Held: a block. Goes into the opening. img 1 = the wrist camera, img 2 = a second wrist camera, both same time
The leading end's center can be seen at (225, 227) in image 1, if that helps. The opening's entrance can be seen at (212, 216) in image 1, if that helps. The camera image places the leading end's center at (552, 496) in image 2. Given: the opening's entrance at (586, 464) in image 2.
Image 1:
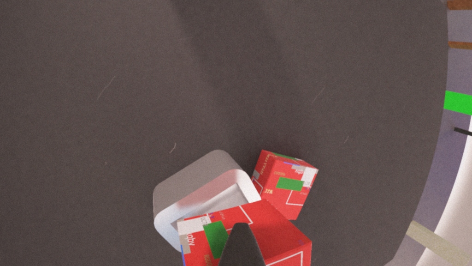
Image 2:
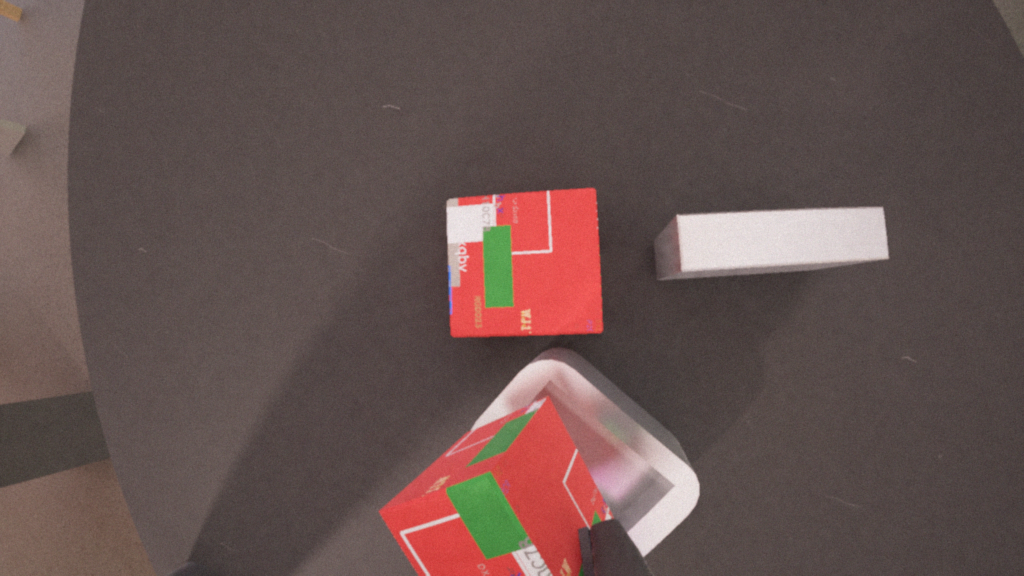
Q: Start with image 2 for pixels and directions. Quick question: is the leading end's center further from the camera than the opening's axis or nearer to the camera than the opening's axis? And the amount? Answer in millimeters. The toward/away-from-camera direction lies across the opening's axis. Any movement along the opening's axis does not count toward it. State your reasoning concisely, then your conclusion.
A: Image 2: leading end at (552, 496), opening at (586, 464)
Image 1: leading end at (225, 227), opening at (212, 216)
Let g be the gap along the axis, d the offset away from image 2's camera, and s the offset to the right in image 2
s ≈ -8.1 mm
In image 2 it looks 9.6 mm out along the axis: 0.33 g + 0.94 d + 0.07 s = 9.6
In image 1 it looks 9.0 mm out along the axis: 0.62 g - 0.57 d + 0.54 s = 9.0
Solving: g = 23.8 mm, d = 2.5 mm
Final answer: 2.5 mm further

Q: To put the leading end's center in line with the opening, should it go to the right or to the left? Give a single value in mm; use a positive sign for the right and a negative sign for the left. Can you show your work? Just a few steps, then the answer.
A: Leading end at (552, 496), opening at (586, 464)
Gap along the axis ≈ 23.8 mm
Pushed straight in, it lands at (559, 467)
Its miss has a component of 25.4 px to the left
Scale that way ≈ 3.13 px/mm
Offset = 25.4 / 3.13 = 8.1 mm
Final answer: 8.1

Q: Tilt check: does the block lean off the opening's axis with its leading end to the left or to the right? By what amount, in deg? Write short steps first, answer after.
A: Leading end at (552, 496)
30 mm back along its center line: (525, 555)
If it were straight, that would be at (537, 548)
The difference has a component of 10.7 px to the left
At about 4.59 px/mm, that's 10.7 / 4.59 = 2.3 mm
Its tail end leans asin(2.3 / 30) = 4° that way, so its leading end points to the right
Final answer: 4° right

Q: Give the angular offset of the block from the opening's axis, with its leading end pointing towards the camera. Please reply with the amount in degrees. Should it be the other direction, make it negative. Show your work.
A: If it were straight, the block would be seen about 24° from end-on
It's seen about 29° from end-on
Its tail end leans 29 - 24 = 5° further from the camera, so its leading end points nearer to the camera
Final answer: 5

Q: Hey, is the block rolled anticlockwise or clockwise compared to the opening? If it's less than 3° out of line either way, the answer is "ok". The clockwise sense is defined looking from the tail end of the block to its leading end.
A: Clockwise

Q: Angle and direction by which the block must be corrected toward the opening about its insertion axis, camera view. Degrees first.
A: 22° counterclockwise
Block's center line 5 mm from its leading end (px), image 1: (227, 231)
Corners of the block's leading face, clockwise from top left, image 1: (178, 220), (263, 199), (266, 231), (187, 252)
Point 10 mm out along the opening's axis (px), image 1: (216, 225)
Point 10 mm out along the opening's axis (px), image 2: (585, 475)
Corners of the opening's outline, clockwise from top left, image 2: (550, 379), (675, 485), (618, 540), (496, 439)
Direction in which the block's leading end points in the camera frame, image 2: [0.25, -0.05, 0.97]
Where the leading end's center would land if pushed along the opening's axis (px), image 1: (215, 206)

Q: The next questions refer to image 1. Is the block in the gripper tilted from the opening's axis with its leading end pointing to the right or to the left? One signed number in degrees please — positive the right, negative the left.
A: 0

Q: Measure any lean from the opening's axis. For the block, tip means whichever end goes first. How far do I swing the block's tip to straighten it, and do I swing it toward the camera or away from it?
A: 7°, toward the camera

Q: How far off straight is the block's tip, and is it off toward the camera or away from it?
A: 7°, away from the camera
